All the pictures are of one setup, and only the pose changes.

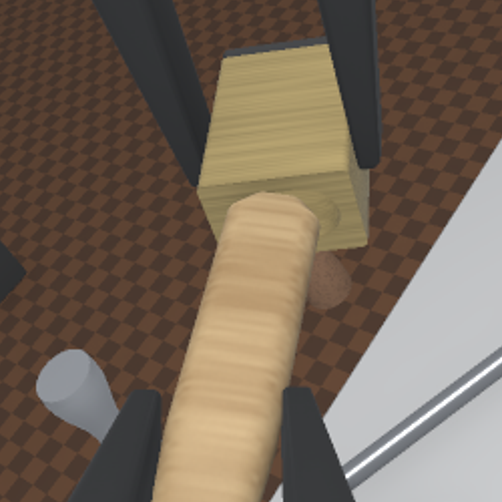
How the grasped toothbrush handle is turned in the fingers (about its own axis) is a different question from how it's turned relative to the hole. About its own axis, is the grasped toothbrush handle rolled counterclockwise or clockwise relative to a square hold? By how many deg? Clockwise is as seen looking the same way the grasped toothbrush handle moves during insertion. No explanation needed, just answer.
0°

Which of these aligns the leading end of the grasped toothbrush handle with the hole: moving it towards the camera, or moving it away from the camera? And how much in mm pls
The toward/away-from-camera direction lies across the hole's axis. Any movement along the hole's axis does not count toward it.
Away, 3.9 mm
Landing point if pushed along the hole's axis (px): x=277, y=202

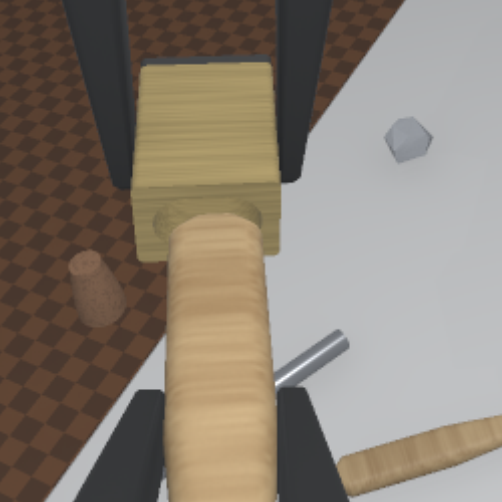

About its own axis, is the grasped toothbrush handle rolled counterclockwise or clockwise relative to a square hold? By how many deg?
0°

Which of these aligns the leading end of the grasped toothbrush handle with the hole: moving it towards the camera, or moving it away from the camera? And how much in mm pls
Away, 7.0 mm
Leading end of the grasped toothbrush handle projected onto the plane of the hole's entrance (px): x=215, y=196

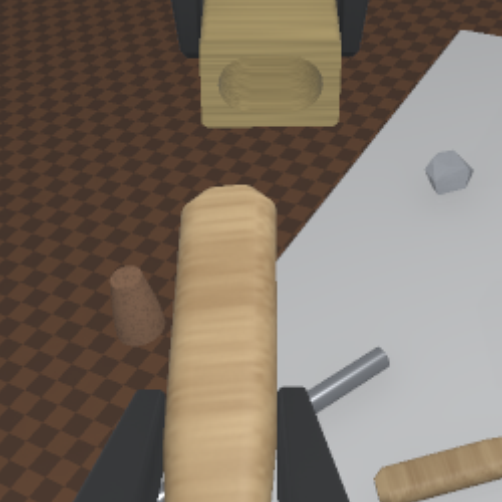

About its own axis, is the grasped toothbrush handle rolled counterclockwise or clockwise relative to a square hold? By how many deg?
Counterclockwise, 8°

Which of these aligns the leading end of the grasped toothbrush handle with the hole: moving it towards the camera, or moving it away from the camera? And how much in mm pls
Towards, 4.9 mm
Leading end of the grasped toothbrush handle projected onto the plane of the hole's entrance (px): x=232, y=105

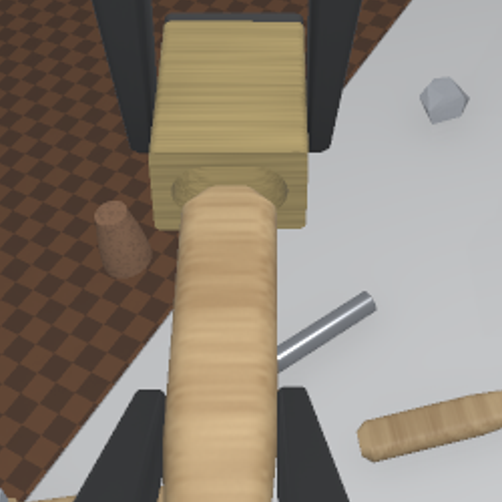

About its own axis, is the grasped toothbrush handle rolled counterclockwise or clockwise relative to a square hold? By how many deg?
0°

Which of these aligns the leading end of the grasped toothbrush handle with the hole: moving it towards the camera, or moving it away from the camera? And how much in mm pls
0.0 mm
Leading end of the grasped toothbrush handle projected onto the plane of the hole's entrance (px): x=229, y=192

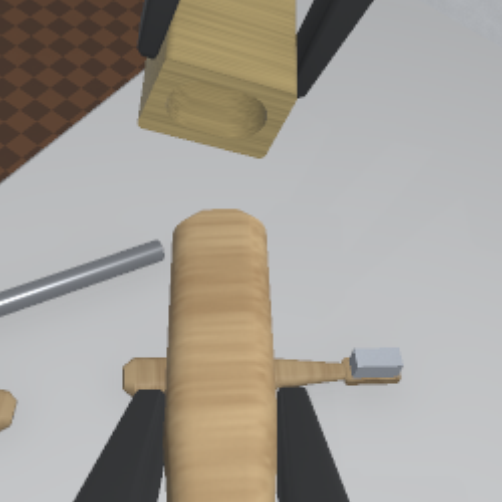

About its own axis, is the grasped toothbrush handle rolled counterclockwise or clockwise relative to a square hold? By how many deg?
0°

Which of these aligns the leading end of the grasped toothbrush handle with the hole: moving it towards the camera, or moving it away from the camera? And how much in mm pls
Away, 0.7 mm
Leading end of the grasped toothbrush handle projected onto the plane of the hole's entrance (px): x=225, y=109

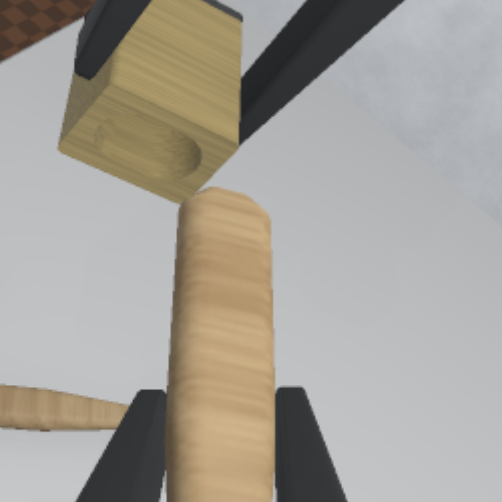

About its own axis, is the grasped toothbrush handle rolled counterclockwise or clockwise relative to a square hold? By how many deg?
Clockwise, 23°

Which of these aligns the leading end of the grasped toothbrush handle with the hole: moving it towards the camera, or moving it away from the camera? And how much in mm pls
Towards, 0.1 mm
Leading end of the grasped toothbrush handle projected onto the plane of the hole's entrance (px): x=227, y=153

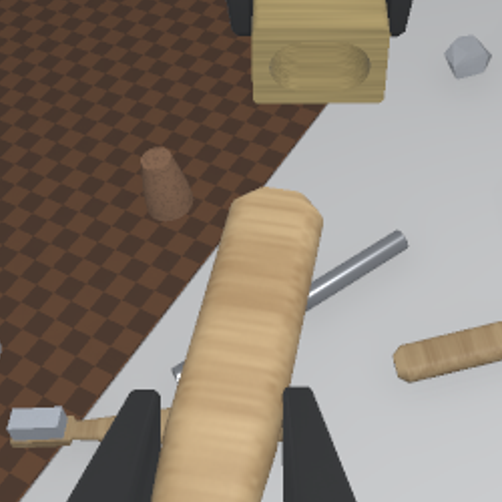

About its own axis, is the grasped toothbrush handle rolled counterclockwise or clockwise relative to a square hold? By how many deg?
0°

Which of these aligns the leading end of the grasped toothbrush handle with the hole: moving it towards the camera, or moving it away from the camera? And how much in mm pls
Away, 1.7 mm
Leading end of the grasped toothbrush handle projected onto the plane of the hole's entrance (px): x=279, y=62

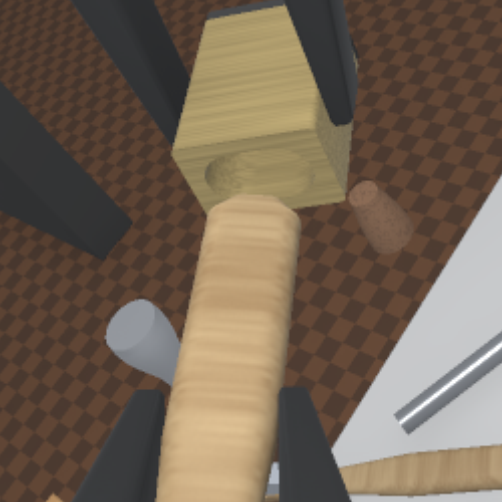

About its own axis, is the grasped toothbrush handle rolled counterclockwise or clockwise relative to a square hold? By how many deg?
0°

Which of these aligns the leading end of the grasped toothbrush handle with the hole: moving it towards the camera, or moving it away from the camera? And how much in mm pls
Towards, 0.3 mm
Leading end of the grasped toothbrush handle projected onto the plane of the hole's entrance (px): x=261, y=177
